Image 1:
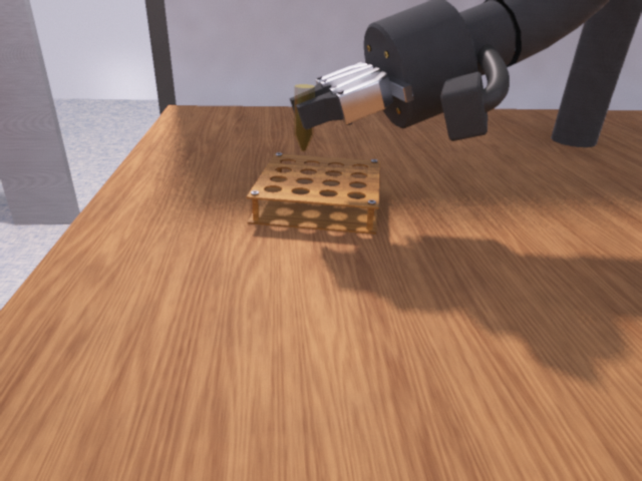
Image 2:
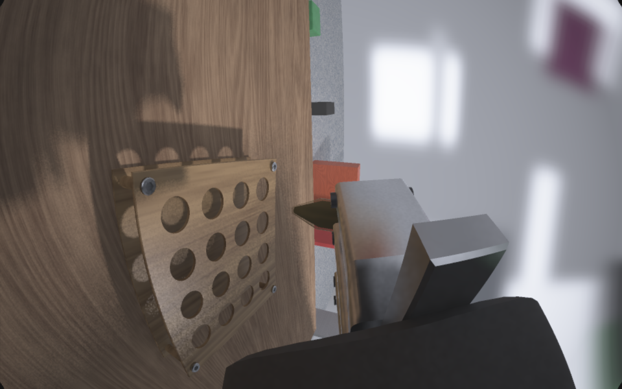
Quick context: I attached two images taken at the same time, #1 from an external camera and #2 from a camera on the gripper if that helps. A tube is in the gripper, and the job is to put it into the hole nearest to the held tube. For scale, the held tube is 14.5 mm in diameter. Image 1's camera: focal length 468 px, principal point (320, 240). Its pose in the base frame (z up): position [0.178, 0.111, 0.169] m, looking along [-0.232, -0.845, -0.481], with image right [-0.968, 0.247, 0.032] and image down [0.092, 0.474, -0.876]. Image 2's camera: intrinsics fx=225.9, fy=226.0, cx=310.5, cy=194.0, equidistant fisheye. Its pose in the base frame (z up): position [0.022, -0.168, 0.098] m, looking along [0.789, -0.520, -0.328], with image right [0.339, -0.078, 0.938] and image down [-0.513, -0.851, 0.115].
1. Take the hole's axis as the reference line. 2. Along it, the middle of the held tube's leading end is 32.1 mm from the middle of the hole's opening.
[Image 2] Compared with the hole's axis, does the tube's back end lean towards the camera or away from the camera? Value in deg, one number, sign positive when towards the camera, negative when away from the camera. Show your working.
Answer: If it were straight, the tube would be seen about 67° from end-on
It's seen about 67° from end-on
Its back end leans 67 - 67 = 0°
So: 0
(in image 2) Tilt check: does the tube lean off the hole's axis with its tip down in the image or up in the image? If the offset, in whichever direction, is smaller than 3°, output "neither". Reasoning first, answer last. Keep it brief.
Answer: Tip at (293, 209)
20 mm back along its center line: (333, 215)
If it were straight, that would be at (333, 215)
The difference has a component of 0.0 px up in the image
At about 2.22 px/mm, that's 0.0 / 2.22 = 0.0 mm
Its back end leans asin(0.0 / 20) = 0° that way
So: neither
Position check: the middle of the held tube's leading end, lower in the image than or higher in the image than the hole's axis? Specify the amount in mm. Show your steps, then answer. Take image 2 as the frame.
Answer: Tip at (293, 209), hole at (241, 195)
Gap along the axis ≈ 32.1 mm
Pushed straight in, it lands at (239, 201)
Its miss has a component of 6.1 px down in the image
Scale that way ≈ 1.84 px/mm
Offset = 6.1 / 1.84 = 3.3 mm
So: 3.3 mm lower
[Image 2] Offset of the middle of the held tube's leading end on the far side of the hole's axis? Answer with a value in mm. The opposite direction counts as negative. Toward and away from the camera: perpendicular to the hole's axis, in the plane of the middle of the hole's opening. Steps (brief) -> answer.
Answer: Image 2: tip at (293, 209), hole at (241, 195)
Image 1: tip at (303, 151), hole at (300, 191)
Let g be the gap along the axis, d the offset away from image 2's camera, and s the offset downward in image 2
s ≈ 3.3 mm
In image 2 it looks 25.4 mm out along the axis: 0.8 g + 0.6 d - 0.01 s = 25.4
In image 1 it looks 2.0 mm across the axis (right is positive): -0.91 d + 0.42 s = 2.0
Solving: g = 32.3 mm, d = -0.7 mm
So: -0.7
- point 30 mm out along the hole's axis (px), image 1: (301, 154)
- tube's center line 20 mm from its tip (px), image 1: (304, 125)
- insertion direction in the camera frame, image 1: [-0.03, 0.88, 0.48]
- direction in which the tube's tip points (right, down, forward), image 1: [-0.03, 0.88, 0.48]
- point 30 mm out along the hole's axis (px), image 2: (290, 202)
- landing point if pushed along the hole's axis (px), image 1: (303, 189)
